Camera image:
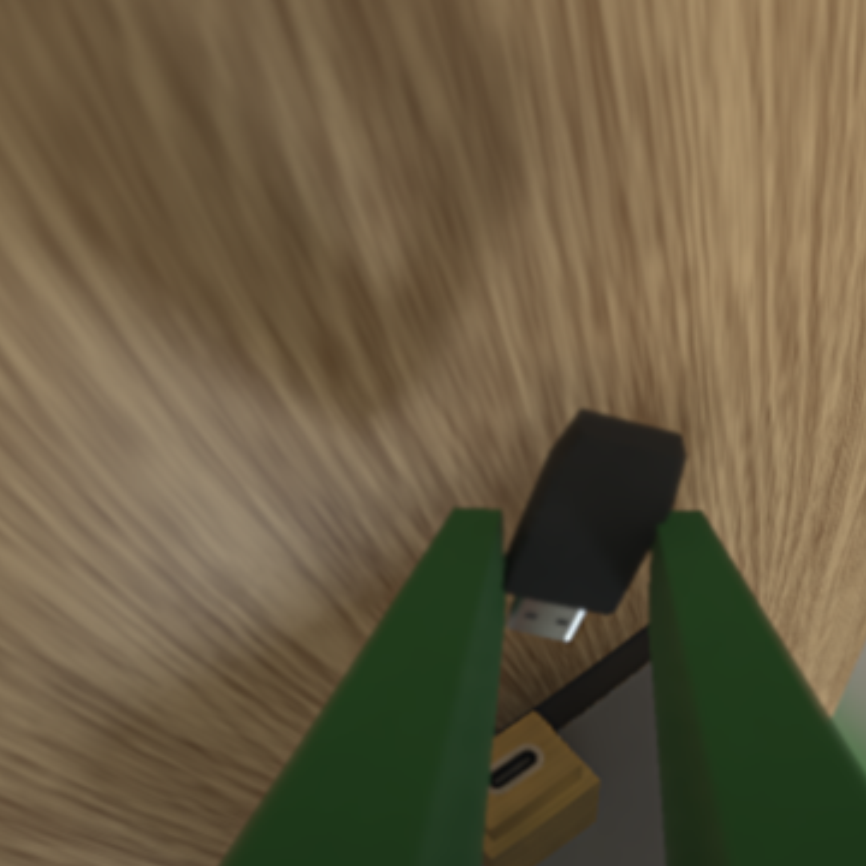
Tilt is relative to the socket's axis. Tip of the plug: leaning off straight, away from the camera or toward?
Toward
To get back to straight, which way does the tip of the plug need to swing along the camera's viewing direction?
Away from the camera
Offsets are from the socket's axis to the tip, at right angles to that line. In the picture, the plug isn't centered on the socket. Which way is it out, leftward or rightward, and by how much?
Rightward, 5.4 mm
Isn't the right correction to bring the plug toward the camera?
Yes
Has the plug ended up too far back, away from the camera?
Yes
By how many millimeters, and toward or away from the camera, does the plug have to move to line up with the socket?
4.1 mm toward the camera.
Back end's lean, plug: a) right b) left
a
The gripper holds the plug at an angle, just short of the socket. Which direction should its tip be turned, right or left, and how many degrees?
Right, 21 degrees
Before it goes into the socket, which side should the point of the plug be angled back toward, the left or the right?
It should be angled back toward the right.
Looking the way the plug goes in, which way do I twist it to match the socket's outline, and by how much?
Counterclockwise, 41°
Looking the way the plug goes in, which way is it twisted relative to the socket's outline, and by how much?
Clockwise, 41°
